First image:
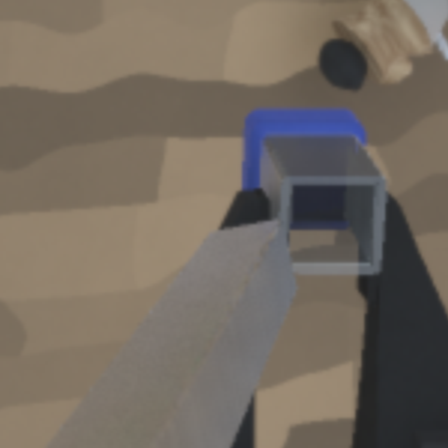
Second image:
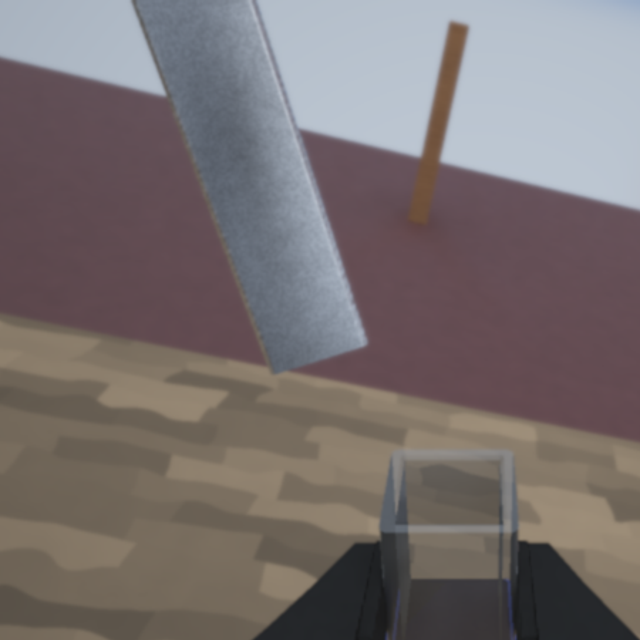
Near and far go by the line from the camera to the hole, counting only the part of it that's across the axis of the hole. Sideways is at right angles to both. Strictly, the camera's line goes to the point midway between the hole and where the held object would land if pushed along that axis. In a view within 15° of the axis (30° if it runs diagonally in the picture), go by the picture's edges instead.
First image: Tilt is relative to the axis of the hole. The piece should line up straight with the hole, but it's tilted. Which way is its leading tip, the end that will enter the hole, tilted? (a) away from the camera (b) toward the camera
a
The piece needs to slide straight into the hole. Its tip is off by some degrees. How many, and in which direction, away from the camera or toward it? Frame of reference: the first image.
14.0 degrees, away from the camera.
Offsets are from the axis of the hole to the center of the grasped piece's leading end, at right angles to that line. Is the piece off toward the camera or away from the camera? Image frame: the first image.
toward the camera
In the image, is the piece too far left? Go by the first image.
Yes
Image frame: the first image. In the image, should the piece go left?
No
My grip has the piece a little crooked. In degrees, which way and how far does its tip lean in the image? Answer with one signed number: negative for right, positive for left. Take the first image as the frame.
-9.6°
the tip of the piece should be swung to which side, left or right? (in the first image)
left
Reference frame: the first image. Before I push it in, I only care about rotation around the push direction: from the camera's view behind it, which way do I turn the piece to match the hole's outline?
Clockwise
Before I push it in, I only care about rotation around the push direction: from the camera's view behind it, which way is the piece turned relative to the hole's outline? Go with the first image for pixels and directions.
Counterclockwise
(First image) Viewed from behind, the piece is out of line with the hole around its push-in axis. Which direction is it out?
Counterclockwise
